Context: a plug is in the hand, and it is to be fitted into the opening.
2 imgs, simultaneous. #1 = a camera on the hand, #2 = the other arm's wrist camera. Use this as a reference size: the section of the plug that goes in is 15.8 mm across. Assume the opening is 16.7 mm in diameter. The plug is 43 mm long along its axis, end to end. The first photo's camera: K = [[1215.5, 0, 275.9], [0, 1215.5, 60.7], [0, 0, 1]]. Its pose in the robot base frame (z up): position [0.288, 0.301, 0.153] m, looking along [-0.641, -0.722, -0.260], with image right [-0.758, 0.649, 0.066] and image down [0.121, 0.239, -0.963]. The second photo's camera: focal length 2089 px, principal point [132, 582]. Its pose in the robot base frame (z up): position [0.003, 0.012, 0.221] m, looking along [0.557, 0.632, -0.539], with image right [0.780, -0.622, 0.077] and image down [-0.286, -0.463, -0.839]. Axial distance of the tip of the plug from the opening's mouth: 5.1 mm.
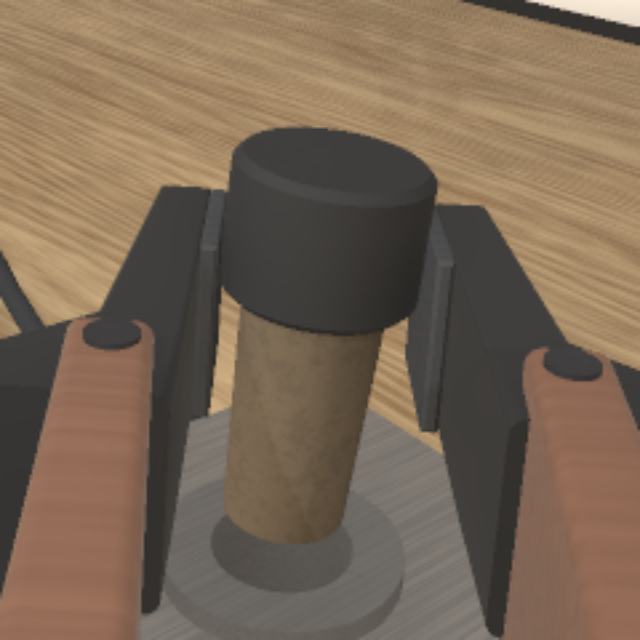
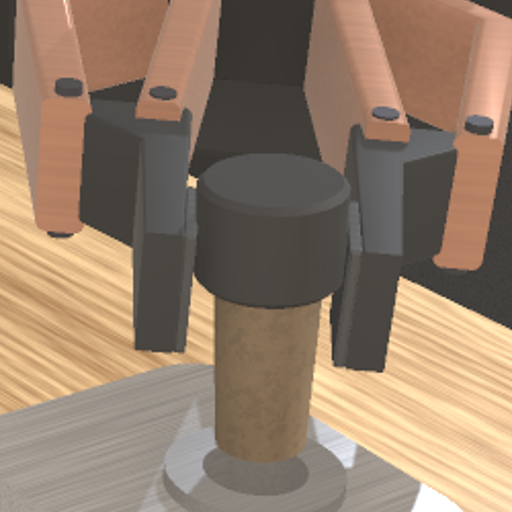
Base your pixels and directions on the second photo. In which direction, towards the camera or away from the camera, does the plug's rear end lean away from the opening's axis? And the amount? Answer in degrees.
Towards, 1°

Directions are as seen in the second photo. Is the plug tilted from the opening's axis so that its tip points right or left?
Right

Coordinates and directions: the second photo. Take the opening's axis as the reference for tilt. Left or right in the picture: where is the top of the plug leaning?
Left

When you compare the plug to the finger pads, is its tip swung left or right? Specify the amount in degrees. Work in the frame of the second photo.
Right, 4°
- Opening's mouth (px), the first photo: [282, 543]
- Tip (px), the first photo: [283, 505]
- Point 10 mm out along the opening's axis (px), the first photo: [287, 468]
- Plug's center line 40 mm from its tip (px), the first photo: [332, 181]
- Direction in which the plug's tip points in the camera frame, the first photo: [-0.13, 0.96, 0.25]
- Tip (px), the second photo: [260, 440]
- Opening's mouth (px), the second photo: [255, 468]
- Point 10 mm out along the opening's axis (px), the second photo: [262, 411]
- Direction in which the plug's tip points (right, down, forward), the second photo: [-0.01, 0.84, 0.55]
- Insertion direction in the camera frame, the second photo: [-0.08, 0.84, 0.54]
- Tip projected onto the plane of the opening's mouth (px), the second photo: [256, 468]
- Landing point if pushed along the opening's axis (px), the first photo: [280, 543]

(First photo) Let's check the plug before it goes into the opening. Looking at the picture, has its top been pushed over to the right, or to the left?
Right

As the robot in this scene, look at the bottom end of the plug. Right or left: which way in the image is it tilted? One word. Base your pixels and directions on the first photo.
left

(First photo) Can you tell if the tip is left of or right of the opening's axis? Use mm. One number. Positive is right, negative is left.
0

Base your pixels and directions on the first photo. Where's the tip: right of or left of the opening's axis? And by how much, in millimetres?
0 mm
